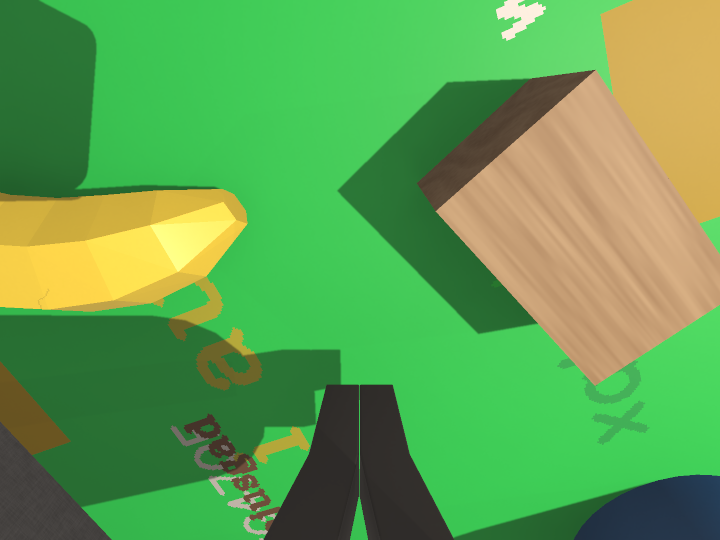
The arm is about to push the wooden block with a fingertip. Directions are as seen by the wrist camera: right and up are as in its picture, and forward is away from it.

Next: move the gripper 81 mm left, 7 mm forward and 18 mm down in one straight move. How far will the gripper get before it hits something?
All the way

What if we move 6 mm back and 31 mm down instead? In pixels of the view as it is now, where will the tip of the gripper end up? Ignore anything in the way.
(359, 529)

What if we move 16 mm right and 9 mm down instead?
(418, 436)

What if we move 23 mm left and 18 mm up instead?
(275, 338)
